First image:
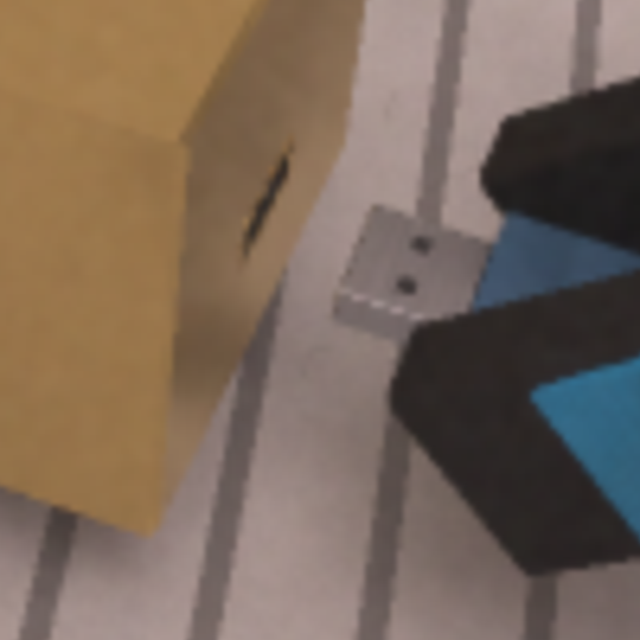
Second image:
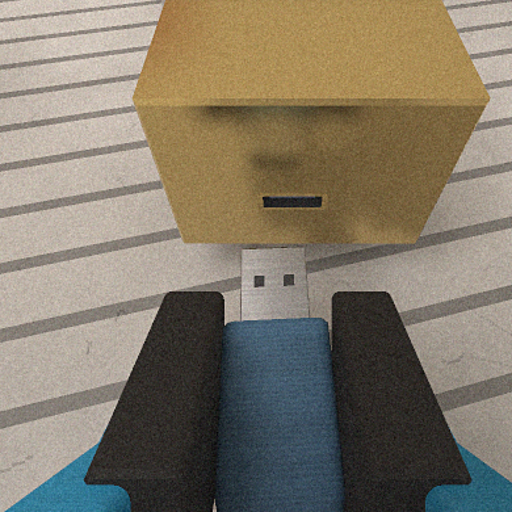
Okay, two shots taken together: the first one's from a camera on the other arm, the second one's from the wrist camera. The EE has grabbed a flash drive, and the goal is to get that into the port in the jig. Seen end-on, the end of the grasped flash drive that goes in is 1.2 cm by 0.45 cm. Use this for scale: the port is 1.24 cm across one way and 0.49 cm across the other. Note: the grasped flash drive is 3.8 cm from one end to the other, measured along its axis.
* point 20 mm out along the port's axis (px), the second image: [295, 311]
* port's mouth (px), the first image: [267, 200]
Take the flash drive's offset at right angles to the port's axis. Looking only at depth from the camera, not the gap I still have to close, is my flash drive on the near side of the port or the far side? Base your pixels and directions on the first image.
It's on the near side.
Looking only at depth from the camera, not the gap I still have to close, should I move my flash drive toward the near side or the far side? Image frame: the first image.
Toward the far side.
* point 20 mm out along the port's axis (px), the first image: [468, 263]
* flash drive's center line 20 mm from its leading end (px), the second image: [277, 385]
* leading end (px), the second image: [273, 251]
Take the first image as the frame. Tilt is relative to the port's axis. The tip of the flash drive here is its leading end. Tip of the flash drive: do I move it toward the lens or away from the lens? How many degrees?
Away from the lens, 5°
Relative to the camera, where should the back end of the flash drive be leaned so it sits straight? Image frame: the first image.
Toward the camera
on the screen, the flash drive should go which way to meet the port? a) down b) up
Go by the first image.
b
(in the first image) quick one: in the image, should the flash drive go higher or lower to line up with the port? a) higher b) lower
a
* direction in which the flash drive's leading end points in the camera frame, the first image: [-0.94, -0.32, 0.14]
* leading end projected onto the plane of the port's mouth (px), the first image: [252, 229]
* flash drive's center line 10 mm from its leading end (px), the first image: [454, 295]
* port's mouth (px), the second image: [292, 201]
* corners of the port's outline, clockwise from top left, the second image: [262, 196], [322, 196], [321, 207], [263, 207]
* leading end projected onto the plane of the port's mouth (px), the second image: [273, 202]
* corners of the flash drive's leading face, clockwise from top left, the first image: [373, 201], [364, 232], [329, 322], [337, 291]
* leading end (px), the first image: [351, 261]
